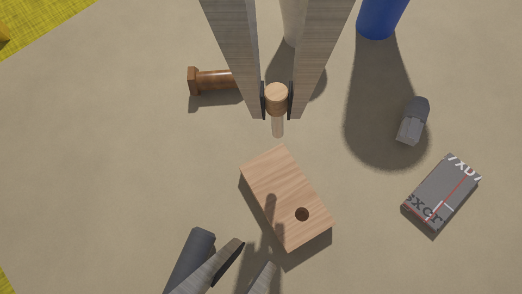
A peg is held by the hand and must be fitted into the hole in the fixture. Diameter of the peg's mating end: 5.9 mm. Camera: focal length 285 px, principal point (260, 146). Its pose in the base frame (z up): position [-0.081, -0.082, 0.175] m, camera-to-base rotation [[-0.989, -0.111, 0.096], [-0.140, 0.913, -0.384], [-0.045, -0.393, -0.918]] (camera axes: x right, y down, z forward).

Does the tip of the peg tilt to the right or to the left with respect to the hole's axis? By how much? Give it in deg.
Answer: 1.6° right

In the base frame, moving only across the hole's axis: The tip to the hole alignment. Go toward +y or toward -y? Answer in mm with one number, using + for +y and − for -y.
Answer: 33

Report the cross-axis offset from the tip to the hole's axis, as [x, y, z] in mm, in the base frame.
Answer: [-17.7, 32.9, 0.0]

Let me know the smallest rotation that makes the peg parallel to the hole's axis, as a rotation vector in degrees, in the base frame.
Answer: [0, -2, 0]

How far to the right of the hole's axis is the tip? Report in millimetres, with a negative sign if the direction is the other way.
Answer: -20

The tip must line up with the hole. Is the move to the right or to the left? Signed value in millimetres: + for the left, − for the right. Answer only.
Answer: -20

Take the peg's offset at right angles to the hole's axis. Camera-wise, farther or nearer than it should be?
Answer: Farther

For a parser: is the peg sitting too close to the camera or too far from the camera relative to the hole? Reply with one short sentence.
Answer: It is too far from the camera.

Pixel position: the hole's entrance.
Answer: (302, 214)

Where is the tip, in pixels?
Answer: (277, 133)

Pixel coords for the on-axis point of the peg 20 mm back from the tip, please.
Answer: (277, 113)

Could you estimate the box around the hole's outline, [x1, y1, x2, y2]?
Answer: [294, 207, 309, 221]

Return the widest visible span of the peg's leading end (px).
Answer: 12

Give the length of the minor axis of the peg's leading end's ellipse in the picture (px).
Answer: 10

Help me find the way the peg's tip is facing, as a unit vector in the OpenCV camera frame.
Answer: [0.07, 0.39, 0.92]

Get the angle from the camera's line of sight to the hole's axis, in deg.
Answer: 11.2

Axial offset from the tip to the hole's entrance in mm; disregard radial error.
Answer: Hard to tell when looking along the axis: probably 27 to 45 mm. A look from the side would help.

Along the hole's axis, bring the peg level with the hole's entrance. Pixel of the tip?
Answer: (277, 156)

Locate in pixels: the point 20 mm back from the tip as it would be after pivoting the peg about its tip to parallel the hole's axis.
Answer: (278, 113)
